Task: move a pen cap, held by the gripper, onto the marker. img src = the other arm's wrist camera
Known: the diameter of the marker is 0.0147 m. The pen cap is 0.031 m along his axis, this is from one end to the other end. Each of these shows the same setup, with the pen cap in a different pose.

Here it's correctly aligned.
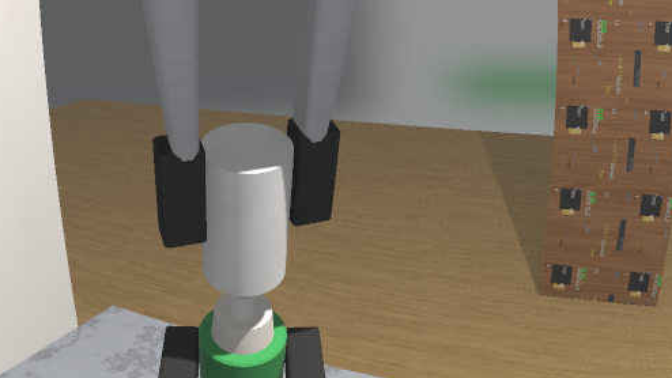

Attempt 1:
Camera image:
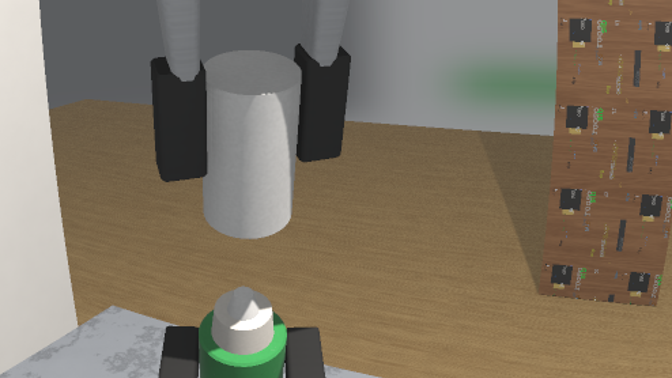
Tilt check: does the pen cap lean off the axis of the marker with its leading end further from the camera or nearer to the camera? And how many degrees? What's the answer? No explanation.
0°
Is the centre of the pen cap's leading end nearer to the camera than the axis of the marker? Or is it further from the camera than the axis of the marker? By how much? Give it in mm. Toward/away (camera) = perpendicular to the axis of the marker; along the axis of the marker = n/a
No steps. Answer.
0.0 mm
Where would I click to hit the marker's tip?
(243, 293)

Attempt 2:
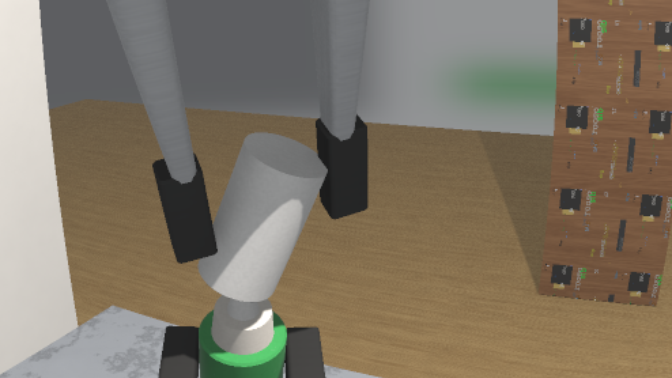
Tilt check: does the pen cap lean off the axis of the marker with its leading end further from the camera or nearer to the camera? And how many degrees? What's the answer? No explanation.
nearer, 8°
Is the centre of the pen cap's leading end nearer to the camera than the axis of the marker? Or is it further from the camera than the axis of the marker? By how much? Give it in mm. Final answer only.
further, 0.5 mm
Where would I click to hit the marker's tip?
(243, 293)

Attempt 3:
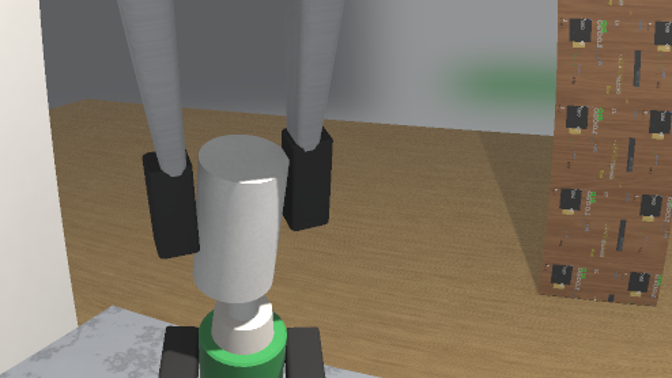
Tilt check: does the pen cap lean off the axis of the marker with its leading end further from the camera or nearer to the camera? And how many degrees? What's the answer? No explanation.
nearer, 1°
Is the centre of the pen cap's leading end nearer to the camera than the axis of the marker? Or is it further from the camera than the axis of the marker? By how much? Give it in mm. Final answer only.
further, 1.7 mm
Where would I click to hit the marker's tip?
(243, 293)

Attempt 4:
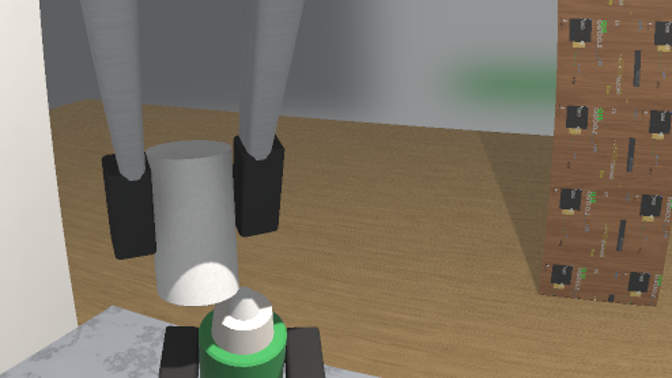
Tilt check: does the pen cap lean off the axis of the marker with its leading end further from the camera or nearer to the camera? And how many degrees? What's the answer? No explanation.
nearer, 20°
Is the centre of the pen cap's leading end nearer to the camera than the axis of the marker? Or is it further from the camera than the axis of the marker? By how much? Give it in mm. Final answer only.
nearer, 2.1 mm
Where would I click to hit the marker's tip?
(243, 293)

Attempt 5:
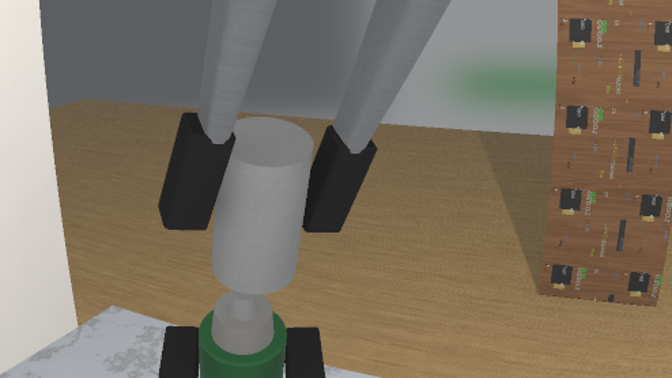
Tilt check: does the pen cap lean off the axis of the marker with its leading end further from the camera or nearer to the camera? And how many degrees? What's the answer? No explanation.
nearer, 1°
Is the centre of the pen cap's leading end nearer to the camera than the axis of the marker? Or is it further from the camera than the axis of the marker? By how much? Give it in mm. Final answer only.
nearer, 1.8 mm
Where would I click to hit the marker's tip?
(243, 293)

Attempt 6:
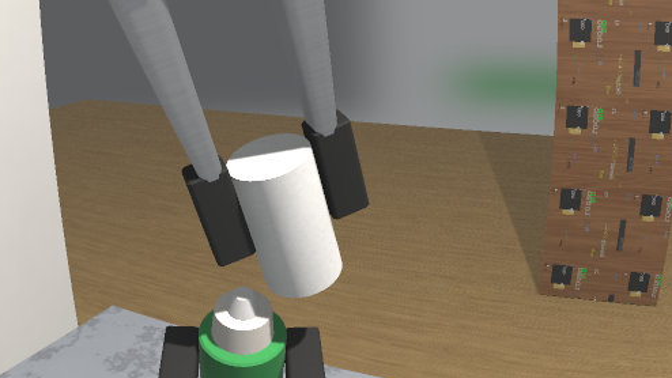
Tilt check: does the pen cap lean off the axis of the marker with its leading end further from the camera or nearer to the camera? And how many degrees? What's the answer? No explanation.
nearer, 3°
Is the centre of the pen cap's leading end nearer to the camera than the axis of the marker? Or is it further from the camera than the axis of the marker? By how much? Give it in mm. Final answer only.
further, 5.3 mm
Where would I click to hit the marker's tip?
(243, 293)
